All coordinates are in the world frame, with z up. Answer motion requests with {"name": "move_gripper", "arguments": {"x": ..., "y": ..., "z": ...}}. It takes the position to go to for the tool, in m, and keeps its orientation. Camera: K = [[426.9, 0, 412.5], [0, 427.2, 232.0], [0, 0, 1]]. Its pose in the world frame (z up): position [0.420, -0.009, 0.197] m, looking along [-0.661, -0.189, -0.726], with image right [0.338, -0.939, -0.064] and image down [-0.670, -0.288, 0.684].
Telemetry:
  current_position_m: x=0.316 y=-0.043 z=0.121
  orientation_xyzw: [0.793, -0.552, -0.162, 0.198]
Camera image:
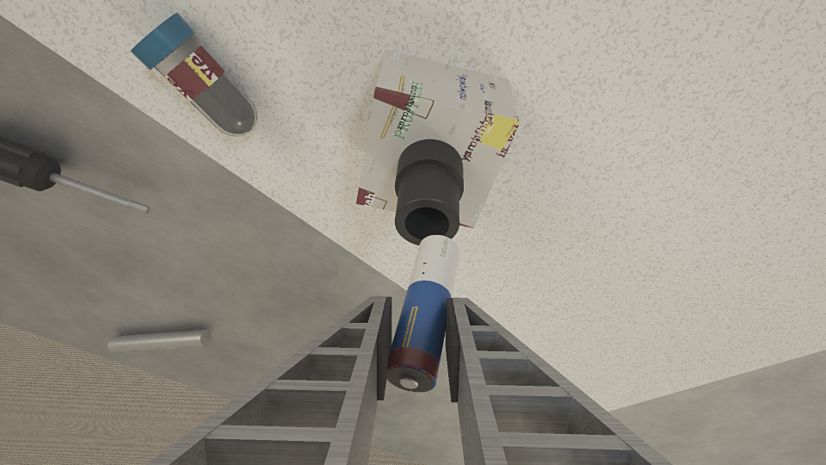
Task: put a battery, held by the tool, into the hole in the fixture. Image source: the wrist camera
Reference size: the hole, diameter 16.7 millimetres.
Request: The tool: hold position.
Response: {"name": "move_gripper", "arguments": {"x": 0.316, "y": -0.043, "z": 0.121}}

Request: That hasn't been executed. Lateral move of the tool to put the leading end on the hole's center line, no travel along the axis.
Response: {"name": "move_gripper", "arguments": {"x": 0.314, "y": -0.038, "z": 0.121}}

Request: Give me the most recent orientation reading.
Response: [0.793, -0.552, -0.162, 0.198]
